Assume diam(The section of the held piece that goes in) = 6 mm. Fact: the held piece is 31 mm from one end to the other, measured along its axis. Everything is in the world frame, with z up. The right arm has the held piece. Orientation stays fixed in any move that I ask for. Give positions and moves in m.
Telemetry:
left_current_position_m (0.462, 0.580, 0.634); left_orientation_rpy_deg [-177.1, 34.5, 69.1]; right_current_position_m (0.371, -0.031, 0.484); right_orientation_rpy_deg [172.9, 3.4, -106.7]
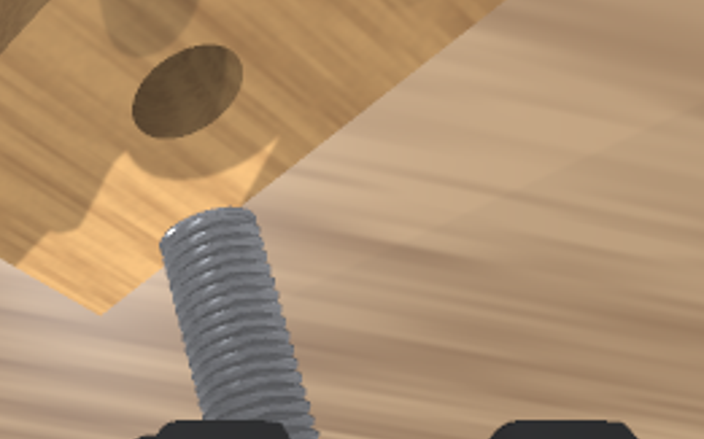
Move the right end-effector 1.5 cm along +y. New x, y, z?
(0.371, -0.016, 0.484)
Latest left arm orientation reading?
[-177.1, 34.5, 69.1]
